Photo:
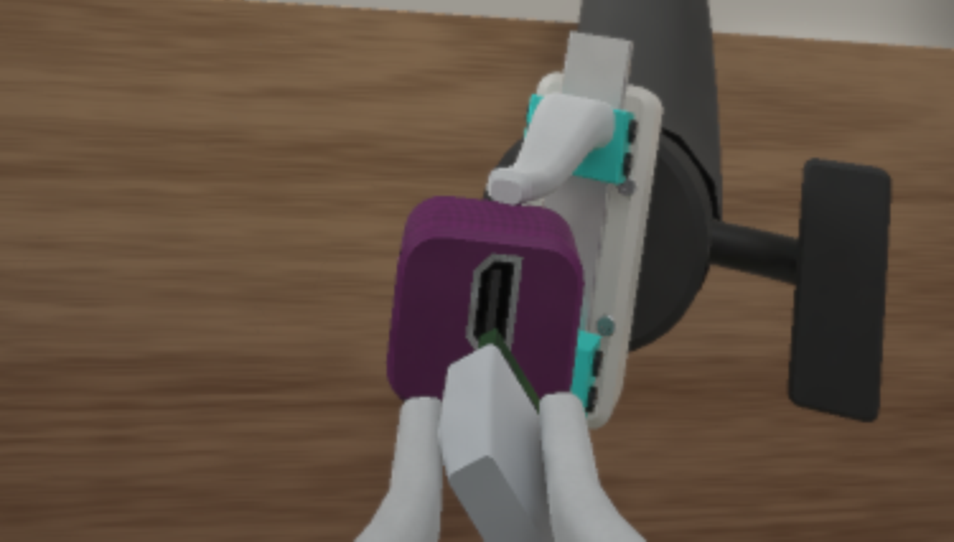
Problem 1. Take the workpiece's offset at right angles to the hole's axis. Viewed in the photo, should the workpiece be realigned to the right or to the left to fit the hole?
Left
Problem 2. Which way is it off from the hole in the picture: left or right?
Right
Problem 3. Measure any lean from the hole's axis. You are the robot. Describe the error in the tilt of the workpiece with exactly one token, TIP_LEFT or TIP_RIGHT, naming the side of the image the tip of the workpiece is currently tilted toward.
TIP_RIGHT
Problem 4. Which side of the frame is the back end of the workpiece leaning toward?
Left
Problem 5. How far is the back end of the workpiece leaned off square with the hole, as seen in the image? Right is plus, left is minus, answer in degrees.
-4°
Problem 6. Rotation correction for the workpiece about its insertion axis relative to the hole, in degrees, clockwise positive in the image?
+38
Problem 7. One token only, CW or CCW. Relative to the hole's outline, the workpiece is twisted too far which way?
CCW
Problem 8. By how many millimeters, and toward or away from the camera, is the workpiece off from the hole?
3.6 mm away from the camera.
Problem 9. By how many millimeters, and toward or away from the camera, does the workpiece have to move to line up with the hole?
3.6 mm toward the camera.
